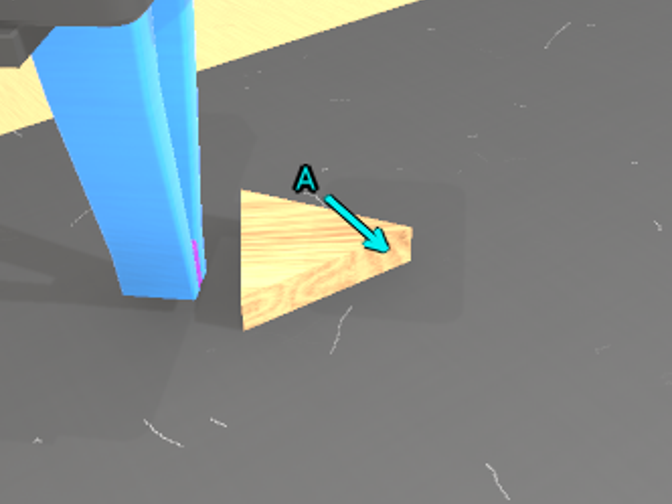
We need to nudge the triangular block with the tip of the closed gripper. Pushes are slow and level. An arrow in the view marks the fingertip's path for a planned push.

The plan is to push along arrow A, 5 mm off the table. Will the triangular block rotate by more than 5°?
Yes.
